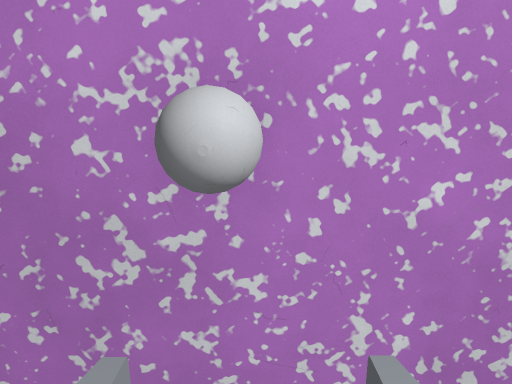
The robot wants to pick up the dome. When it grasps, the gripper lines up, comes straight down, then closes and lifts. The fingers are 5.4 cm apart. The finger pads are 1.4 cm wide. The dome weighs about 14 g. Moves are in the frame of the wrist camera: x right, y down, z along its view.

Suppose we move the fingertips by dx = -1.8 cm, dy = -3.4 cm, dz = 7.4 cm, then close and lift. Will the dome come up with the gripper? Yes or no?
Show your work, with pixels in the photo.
Open fingertips: (141, 213) and (274, 212)
Their height above the table: 1.4 cm
Way in: clear.
Between the pads: nothing. They close 0.3 cm to the side of it.
Answer: No
